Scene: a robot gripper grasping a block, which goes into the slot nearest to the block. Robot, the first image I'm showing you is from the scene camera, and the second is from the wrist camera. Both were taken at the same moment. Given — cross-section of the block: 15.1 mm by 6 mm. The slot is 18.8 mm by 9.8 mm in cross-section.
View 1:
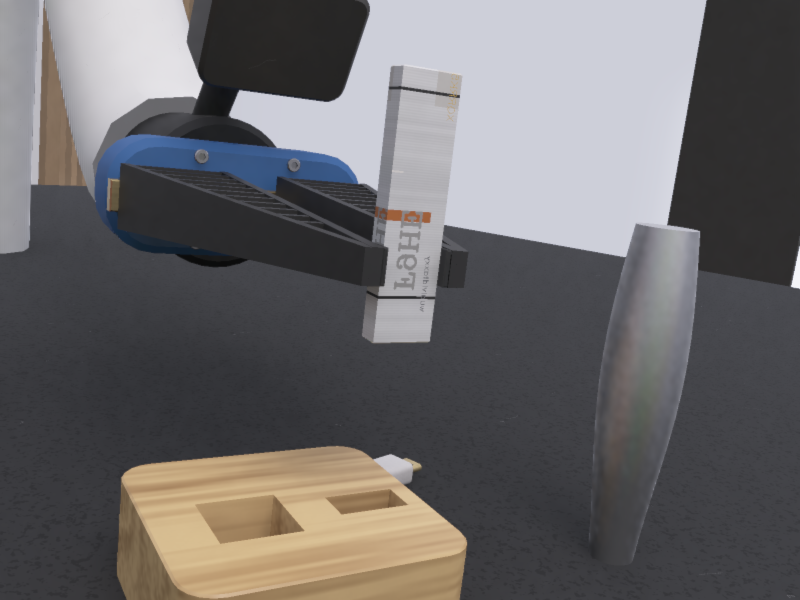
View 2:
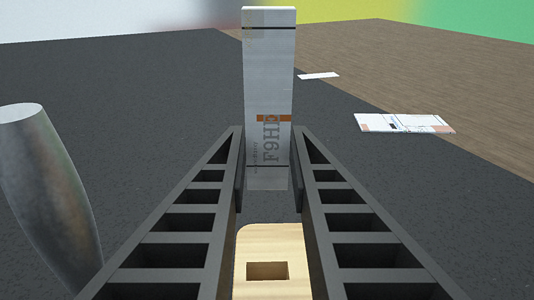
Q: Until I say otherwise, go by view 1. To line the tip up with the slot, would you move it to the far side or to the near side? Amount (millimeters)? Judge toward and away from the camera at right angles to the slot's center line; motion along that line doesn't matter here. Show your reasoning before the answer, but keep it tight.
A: View 1: tip at (395, 340), slot at (366, 501)
View 2: tip at (267, 185), slot at (267, 270)
Let g be the gap along the axis, d the offset away from view 1's camera, and s the offset to the right in view 1
s ≈ 2.6 mm
In view 1 it looks 37.7 mm out along the axis: 0.91 g + 0.42 d = 37.7
In view 2 it looks 30.4 mm out along the axis: 0.61 g - 0.7 d + 0.37 s = 30.4
Solving: g = 43.4 mm, d = -4.2 mm
Answer: 4.2 mm to the far side

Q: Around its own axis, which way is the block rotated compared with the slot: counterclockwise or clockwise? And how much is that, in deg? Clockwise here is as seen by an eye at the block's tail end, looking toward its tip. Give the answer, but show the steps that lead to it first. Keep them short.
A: Across its tip, its midline runs from (367, 340) to (423, 339)
Matched to the slot, that would run from (367, 340) to (422, 339)
So it's rolled about 1° clockwise
Answer: 1° clockwise

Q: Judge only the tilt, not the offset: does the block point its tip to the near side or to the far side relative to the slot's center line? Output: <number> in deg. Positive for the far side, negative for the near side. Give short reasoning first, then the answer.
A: If it were straight, the block would be seen about 76° from end-on
It's seen about 76° from end-on
Its tail end leans 76 - 76 = 0°
Answer: 0

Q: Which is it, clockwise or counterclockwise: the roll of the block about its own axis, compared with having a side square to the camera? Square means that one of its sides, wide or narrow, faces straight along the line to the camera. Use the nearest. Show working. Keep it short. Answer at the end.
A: Across its tip, its midline runs from (367, 340) to (423, 339)
Square to the camera, that would run from (364, 336) to (427, 343)
So it's rolled about 29° counterclockwise
Answer: Counterclockwise

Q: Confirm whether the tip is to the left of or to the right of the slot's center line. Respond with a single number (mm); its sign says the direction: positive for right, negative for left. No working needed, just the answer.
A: 2.6

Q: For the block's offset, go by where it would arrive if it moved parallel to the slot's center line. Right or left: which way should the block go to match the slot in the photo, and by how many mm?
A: Left, 2.6 mm
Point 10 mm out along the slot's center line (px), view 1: (371, 464)
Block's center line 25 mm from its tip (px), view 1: (407, 235)
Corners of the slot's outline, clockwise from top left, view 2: (246, 262), (287, 261), (289, 279), (245, 280)
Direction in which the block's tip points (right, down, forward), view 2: [0.00, 0.86, 0.51]
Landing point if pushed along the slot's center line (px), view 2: (266, 261)
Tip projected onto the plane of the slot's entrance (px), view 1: (376, 509)
